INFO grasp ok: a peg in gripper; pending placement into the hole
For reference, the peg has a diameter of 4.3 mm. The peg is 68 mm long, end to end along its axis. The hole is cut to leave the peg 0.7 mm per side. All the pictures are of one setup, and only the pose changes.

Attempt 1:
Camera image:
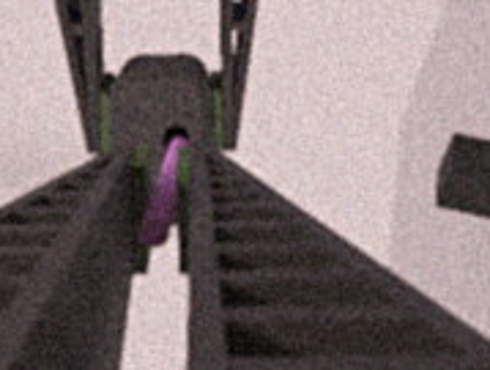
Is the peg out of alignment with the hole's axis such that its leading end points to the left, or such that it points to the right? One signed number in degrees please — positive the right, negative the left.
2.2
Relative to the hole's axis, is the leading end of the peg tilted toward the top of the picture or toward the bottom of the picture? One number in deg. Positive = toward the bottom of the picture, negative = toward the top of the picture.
1.8
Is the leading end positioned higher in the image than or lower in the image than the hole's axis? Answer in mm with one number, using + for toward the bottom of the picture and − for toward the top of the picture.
1.1
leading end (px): (180, 148)
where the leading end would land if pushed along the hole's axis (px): (180, 143)

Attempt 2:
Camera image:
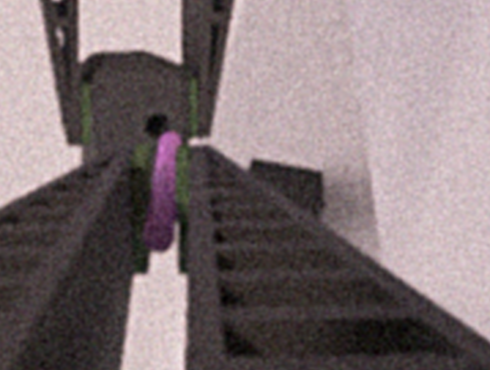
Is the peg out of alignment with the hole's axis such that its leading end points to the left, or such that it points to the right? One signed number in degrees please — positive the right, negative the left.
12.3
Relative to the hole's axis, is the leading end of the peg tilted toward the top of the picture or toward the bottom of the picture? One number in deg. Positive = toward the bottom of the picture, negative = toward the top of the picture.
-2.1
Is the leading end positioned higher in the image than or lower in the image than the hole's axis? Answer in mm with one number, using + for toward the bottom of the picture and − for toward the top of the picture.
1.3
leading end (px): (170, 142)
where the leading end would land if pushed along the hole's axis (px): (158, 132)

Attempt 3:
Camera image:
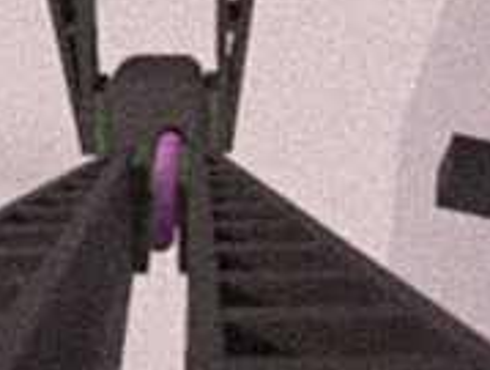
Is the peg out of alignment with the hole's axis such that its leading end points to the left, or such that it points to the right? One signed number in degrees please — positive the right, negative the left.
0.0
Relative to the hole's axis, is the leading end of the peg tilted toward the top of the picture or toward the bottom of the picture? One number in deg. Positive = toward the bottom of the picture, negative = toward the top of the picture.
0.0
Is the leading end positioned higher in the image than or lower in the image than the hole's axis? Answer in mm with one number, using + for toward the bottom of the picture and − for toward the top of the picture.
0.0
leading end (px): (170, 142)
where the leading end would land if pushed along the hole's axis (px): (170, 139)

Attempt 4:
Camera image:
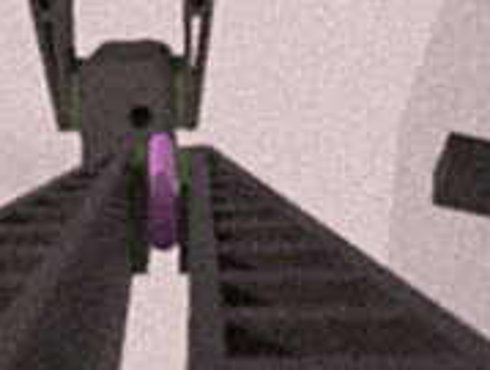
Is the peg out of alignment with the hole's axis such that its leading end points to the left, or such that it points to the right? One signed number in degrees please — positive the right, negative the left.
-2.1
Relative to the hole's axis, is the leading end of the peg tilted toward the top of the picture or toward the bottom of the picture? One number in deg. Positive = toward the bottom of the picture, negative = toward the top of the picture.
0.3
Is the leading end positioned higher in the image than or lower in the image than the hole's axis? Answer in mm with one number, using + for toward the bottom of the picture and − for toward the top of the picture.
2.1
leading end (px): (161, 143)
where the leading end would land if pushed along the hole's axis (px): (164, 126)

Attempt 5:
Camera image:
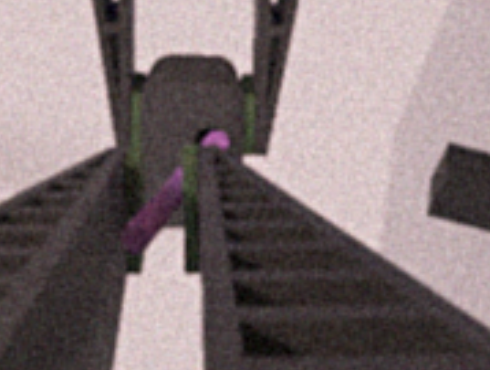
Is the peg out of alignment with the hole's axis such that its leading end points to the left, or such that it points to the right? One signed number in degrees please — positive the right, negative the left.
11.2
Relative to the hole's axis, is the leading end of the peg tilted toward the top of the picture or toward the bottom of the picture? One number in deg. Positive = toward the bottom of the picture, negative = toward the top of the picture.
-0.6
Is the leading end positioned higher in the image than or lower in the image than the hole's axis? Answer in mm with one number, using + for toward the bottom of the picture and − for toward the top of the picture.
-0.8
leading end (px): (217, 141)
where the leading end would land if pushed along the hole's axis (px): (217, 137)
